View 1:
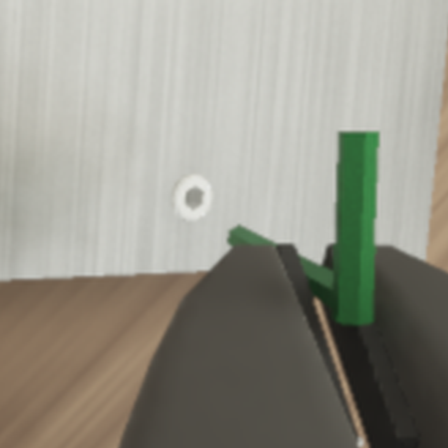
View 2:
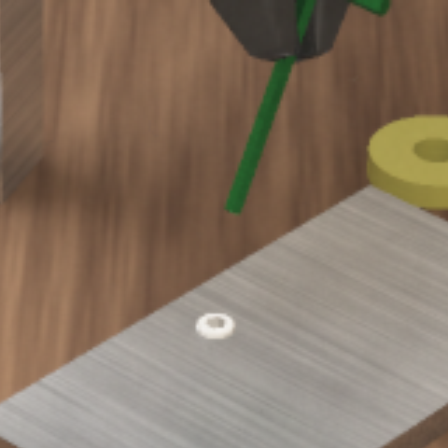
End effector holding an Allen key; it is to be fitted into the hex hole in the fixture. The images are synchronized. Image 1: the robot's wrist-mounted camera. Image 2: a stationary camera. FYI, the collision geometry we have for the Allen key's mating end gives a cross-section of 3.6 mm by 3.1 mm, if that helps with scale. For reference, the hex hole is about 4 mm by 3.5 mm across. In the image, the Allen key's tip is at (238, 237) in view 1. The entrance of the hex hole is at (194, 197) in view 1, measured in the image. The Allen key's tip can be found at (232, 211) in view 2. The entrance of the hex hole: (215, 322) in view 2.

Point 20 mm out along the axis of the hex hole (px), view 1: (284, 216)
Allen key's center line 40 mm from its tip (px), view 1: (339, 293)
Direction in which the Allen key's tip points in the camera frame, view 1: [0.00, -0.10, 0.99]
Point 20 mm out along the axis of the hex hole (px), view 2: (219, 227)
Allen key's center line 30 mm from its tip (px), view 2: (288, 50)
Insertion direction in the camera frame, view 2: [0.01, 0.75, 0.66]
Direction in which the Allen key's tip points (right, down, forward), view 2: [-0.30, 0.87, 0.38]
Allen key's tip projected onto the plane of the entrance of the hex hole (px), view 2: (228, 301)
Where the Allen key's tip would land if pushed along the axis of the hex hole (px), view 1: (156, 216)
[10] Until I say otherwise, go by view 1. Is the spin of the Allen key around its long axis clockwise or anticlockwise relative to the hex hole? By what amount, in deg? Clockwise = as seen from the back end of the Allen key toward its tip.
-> Can't tell exactly from this view: probably between 9° clockwise and 24° anticlockwise. A closer look or another angle would help.
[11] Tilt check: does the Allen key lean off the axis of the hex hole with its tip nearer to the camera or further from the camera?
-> Further
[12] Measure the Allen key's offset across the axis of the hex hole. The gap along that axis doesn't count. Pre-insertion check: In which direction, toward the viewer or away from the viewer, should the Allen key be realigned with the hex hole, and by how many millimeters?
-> Away from the viewer, 6.0 mm
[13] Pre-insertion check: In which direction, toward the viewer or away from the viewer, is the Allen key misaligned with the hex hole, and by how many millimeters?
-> Toward the viewer, 6.0 mm
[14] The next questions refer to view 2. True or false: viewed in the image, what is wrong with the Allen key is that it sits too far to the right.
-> True
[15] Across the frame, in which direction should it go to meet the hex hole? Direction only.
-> left
